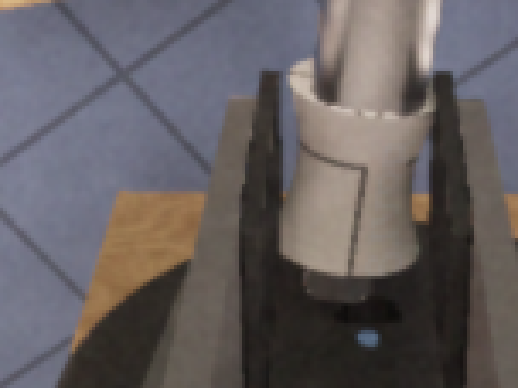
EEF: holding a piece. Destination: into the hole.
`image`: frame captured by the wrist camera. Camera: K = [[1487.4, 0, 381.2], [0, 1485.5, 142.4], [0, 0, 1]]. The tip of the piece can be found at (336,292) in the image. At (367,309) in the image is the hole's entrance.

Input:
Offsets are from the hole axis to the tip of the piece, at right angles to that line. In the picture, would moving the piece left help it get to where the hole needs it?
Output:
No
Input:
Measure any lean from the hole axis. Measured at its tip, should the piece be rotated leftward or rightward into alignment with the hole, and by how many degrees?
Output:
Rightward, 7°
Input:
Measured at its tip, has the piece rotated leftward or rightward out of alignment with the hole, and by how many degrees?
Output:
Leftward, 7°
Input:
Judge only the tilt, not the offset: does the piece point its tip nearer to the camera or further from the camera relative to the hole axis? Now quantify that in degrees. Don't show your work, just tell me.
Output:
Further, 2°
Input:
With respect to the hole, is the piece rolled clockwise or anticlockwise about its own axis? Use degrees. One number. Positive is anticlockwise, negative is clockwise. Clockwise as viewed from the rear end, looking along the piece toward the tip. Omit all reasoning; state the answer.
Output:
0
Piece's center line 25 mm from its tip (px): (373,53)
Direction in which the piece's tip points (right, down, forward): [-0.14, 0.87, 0.48]
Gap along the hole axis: 2 mm
